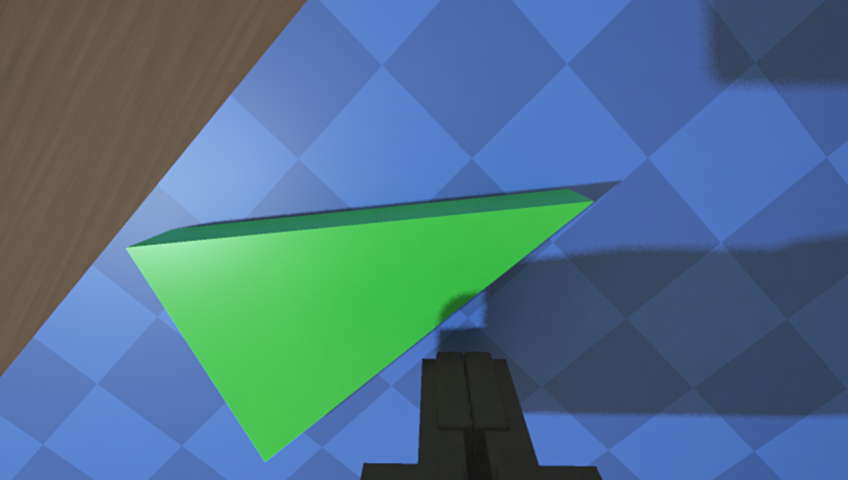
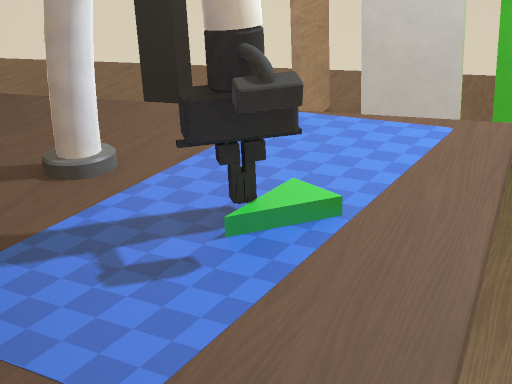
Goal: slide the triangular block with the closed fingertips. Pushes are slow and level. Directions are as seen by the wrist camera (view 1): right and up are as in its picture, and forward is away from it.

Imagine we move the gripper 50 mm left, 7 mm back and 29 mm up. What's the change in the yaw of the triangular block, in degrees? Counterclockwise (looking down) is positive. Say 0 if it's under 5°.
0

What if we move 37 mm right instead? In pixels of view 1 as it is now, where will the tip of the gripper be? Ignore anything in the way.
(581, 379)

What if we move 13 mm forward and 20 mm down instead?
(459, 426)
